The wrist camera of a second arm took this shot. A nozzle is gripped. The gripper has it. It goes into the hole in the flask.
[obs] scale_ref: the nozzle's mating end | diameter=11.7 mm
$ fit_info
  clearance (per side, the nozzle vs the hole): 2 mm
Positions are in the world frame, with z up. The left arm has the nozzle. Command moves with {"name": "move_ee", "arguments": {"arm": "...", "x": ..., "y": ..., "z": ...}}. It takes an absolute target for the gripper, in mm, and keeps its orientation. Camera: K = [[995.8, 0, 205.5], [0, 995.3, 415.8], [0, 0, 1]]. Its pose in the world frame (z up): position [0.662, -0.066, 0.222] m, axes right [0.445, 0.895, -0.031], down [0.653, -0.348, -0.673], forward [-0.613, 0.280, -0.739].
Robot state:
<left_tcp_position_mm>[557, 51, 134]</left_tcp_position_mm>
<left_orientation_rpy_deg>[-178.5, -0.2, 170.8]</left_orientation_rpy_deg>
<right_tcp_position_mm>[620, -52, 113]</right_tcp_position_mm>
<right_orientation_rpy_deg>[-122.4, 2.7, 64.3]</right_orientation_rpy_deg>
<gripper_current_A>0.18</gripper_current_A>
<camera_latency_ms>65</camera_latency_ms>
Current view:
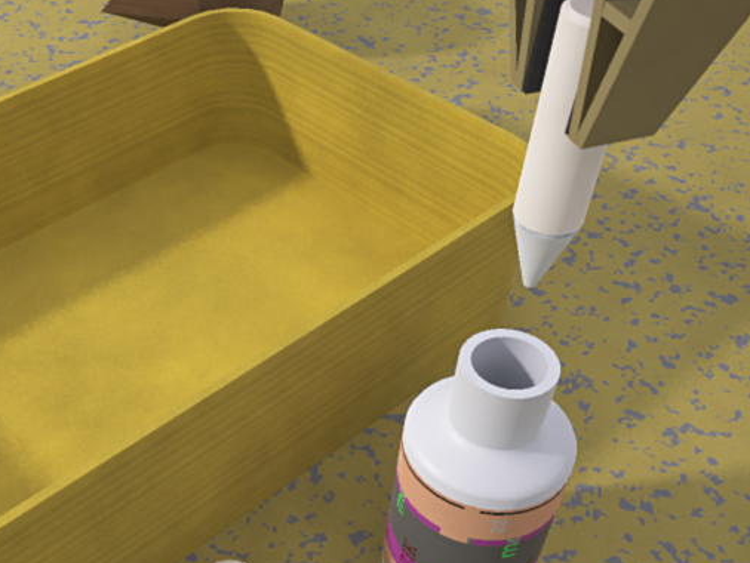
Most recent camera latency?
65 ms
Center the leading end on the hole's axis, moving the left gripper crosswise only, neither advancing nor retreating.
{"name": "move_ee", "arguments": {"arm": "left", "x": 556, "y": 52, "z": 134}}
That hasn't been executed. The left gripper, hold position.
{"name": "move_ee", "arguments": {"arm": "left", "x": 557, "y": 51, "z": 134}}
